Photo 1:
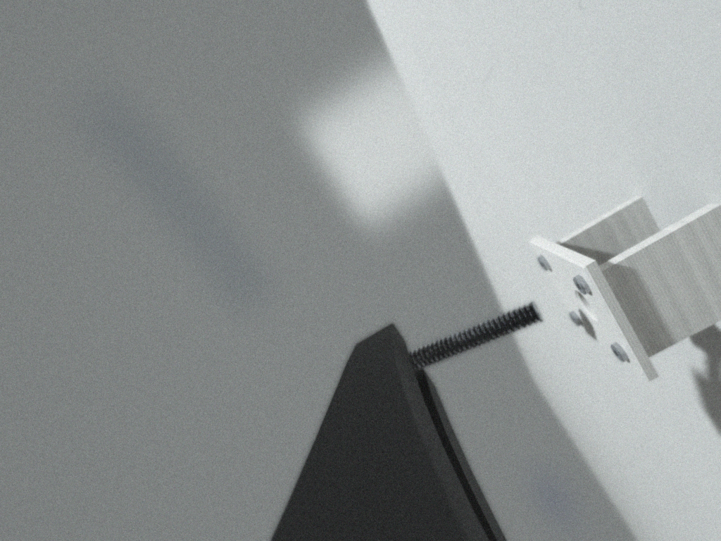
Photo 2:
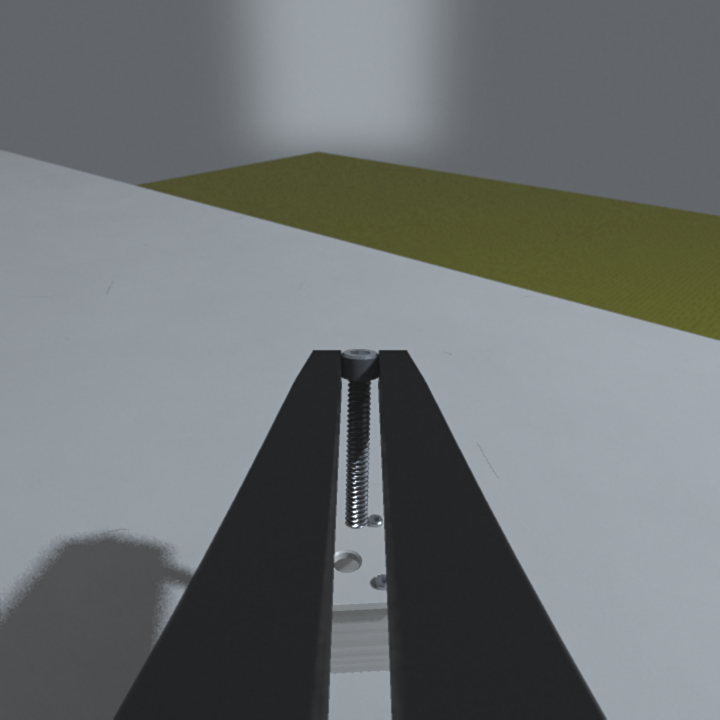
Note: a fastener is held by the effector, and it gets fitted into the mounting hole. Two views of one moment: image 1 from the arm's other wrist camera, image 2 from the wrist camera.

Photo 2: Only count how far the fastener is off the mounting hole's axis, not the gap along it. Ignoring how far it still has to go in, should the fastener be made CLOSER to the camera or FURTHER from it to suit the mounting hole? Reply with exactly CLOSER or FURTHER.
CLOSER
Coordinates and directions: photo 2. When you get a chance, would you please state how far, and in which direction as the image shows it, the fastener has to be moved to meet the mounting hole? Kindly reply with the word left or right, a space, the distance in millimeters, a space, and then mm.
left 3 mm
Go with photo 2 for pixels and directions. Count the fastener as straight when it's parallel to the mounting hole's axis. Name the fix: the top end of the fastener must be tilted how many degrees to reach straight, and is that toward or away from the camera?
13.7 degrees toward the camera
